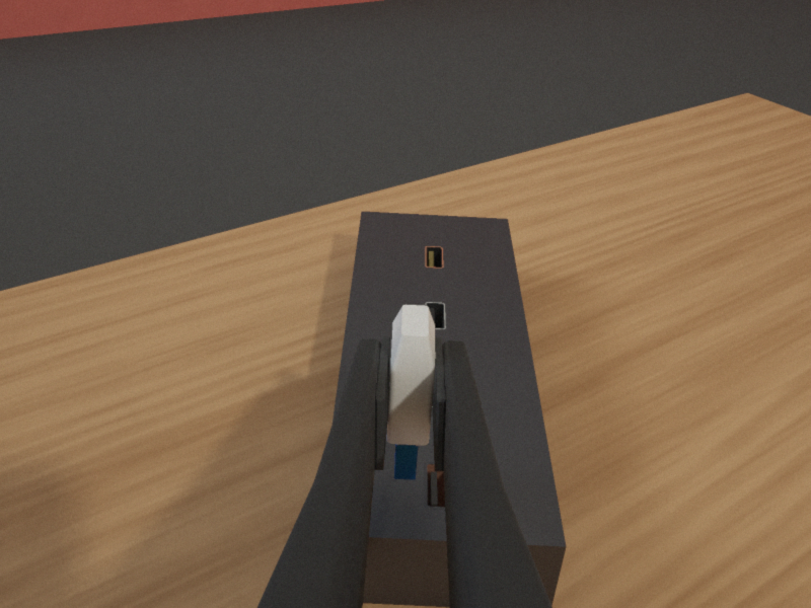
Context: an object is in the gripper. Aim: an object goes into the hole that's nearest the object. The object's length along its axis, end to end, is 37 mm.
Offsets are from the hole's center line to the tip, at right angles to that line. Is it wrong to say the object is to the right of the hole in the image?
Yes

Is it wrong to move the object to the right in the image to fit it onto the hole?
No

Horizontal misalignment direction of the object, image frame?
left
